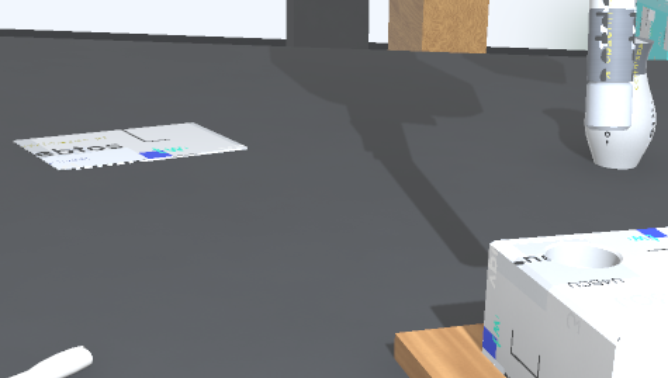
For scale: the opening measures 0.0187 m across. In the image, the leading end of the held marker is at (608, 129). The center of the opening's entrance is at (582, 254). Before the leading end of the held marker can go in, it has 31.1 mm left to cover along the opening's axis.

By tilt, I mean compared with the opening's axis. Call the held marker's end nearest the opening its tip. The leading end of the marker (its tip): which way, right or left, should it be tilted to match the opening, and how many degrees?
Left, 4.1°

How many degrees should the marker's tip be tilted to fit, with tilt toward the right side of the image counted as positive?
-4.1°

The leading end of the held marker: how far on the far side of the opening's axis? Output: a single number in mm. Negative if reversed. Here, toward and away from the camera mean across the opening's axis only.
4

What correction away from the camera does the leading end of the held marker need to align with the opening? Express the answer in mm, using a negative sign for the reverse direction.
-4

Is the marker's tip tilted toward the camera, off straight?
Yes.

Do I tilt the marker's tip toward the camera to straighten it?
No.
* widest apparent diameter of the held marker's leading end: 37 px
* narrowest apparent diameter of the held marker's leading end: 3 px
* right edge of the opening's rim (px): (620, 258)
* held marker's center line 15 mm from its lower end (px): (610, 65)
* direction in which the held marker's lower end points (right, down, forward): [-0.01, 0.96, 0.27]
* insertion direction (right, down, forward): [-0.07, 0.91, 0.40]
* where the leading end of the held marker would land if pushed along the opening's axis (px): (594, 251)
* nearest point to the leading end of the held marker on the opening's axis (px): (596, 131)
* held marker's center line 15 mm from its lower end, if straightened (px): (614, 66)
